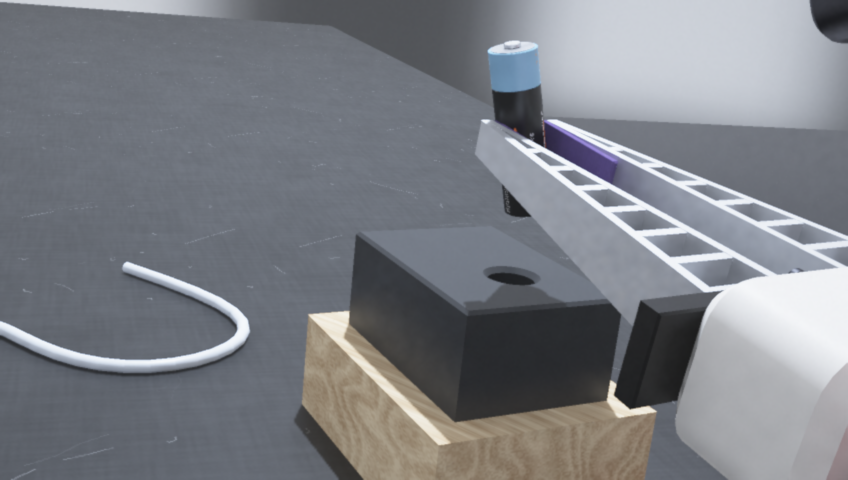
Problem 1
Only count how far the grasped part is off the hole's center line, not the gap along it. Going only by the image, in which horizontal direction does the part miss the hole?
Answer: Rightward
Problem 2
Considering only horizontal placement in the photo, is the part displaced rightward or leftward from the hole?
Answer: It's displaced rightward.
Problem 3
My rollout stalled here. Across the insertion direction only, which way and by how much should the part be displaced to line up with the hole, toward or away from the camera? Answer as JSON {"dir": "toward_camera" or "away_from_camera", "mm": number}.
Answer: {"dir": "away_from_camera", "mm": 3}
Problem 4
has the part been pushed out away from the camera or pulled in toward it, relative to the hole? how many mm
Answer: pulled in toward the camera, 3 mm
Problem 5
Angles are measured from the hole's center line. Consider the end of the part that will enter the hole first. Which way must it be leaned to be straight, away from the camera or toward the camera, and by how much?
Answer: Toward the camera, 8°
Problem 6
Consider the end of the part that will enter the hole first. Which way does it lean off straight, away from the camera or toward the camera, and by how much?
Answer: Away from the camera, 8°
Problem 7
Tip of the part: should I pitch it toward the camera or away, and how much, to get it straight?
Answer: Toward, 8°
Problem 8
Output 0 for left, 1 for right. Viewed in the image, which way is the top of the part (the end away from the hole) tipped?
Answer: 0
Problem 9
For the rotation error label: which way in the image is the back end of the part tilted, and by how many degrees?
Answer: Left, 12°
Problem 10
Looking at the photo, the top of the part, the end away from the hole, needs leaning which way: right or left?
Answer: right
